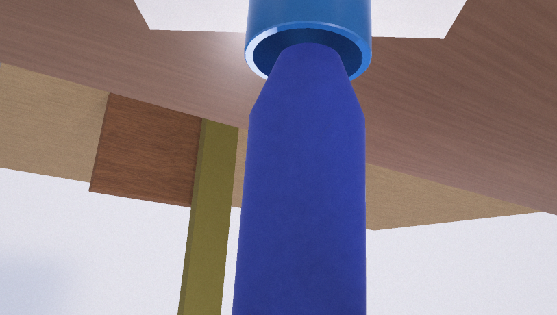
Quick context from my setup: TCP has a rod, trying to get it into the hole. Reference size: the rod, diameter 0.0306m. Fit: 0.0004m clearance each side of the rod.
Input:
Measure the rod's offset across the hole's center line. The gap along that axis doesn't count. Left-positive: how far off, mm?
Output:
-0.6 mm
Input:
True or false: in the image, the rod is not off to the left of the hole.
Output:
True
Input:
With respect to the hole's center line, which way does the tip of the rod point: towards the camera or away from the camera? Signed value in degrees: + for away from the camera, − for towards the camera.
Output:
0.0
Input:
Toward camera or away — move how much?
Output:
2.3 mm away from the camera.
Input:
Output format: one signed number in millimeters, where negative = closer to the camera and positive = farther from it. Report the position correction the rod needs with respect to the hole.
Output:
2.3
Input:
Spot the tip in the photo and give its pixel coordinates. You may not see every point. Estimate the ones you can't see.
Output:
(309, 60)
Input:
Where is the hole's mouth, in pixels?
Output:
(307, 60)
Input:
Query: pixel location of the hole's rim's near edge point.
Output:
(308, 28)
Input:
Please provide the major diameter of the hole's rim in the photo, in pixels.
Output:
110 px
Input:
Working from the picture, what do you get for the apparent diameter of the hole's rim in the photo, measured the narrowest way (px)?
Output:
58 px
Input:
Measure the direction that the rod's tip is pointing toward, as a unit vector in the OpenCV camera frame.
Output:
[0.06, -0.95, 0.31]
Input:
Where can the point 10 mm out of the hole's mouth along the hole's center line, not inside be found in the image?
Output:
(305, 92)
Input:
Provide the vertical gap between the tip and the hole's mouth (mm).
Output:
1.2 mm
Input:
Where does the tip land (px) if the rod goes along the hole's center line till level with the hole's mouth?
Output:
(309, 56)
